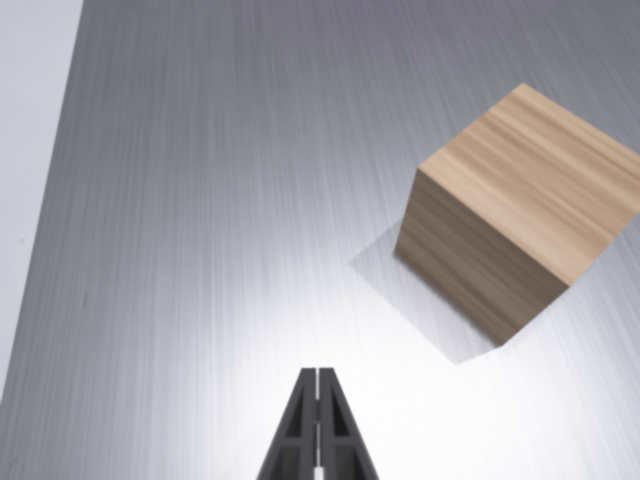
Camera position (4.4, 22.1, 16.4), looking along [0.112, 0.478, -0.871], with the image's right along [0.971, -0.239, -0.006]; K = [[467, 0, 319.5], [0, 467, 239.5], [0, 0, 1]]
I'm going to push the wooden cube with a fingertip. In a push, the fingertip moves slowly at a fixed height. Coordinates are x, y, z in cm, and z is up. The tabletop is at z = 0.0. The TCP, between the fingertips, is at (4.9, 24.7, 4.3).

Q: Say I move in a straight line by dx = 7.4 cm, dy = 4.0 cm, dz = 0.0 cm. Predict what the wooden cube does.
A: It slides along with almost no turn.
